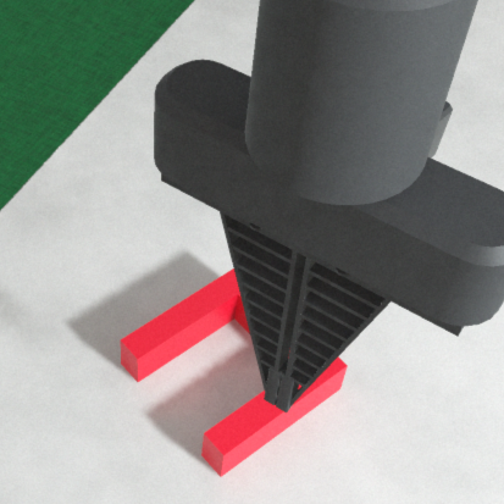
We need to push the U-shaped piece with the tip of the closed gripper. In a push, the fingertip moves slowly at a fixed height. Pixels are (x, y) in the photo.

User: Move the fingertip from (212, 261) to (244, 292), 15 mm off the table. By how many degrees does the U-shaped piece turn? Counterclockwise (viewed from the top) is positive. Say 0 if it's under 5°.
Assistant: -10
